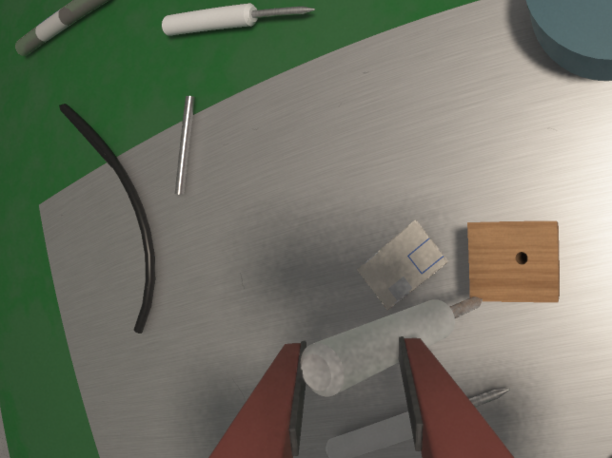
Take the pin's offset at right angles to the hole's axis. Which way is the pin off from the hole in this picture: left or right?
left

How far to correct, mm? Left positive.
-13.1 mm

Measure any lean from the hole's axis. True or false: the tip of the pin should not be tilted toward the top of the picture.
True

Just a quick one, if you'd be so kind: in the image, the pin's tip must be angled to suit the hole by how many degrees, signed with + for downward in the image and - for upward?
+4°

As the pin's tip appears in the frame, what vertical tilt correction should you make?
Tip tilted down

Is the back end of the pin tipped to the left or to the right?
left

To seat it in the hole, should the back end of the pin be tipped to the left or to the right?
right

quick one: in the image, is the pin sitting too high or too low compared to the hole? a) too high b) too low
b
